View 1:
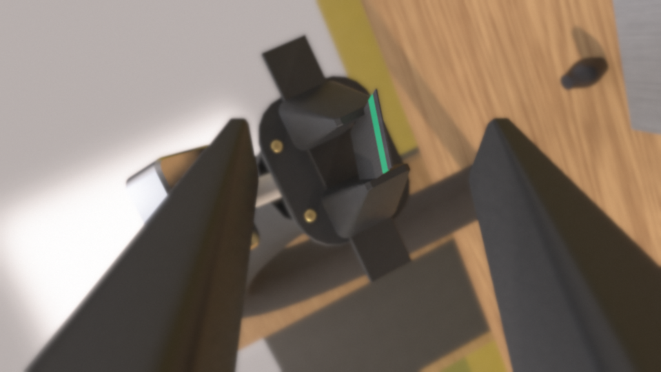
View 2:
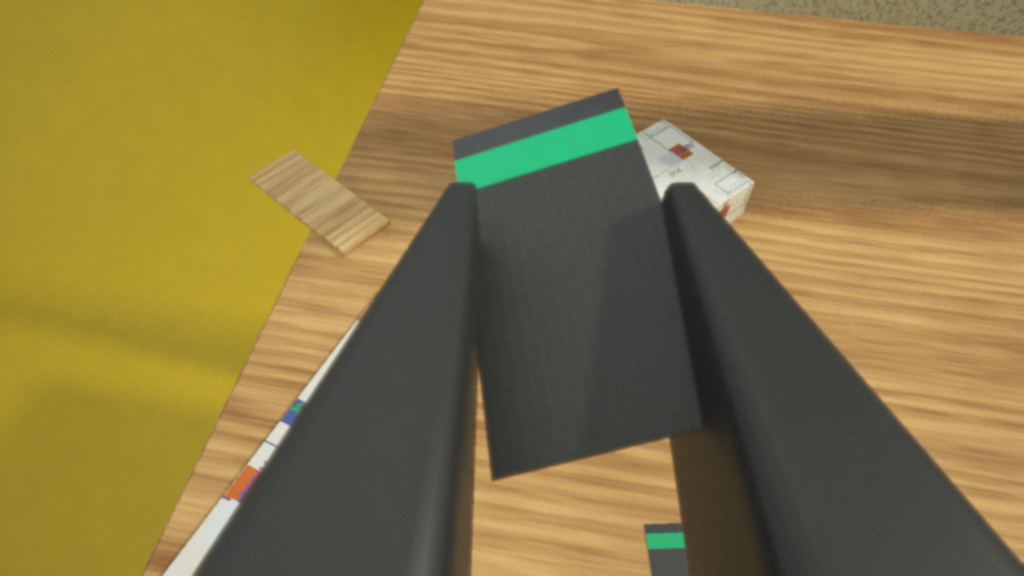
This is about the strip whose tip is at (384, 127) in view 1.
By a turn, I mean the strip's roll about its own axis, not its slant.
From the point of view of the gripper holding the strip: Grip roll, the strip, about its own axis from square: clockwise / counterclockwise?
counterclockwise
